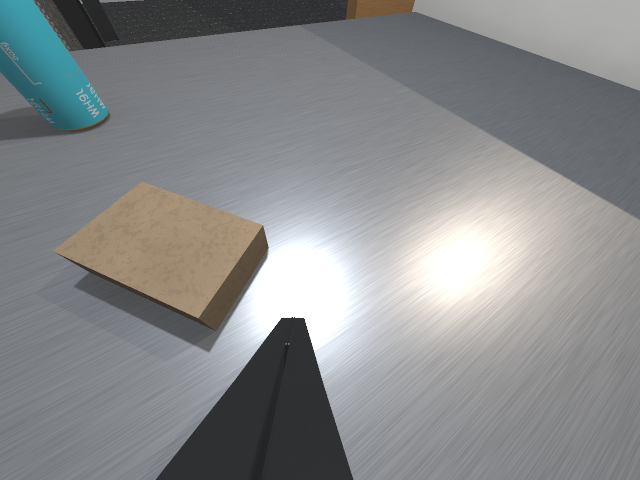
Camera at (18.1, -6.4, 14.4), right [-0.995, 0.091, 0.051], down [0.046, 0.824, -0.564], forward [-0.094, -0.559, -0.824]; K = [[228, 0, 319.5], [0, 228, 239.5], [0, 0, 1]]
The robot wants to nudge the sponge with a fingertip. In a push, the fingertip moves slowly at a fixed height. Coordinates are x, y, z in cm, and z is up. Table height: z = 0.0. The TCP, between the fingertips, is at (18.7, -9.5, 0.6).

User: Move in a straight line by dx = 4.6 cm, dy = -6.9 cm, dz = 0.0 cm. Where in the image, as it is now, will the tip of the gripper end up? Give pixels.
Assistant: (226, 236)

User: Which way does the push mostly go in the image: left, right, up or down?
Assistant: up

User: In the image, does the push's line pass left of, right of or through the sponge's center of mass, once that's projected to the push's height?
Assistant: Right of it

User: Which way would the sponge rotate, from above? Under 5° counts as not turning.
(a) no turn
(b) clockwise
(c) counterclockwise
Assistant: c
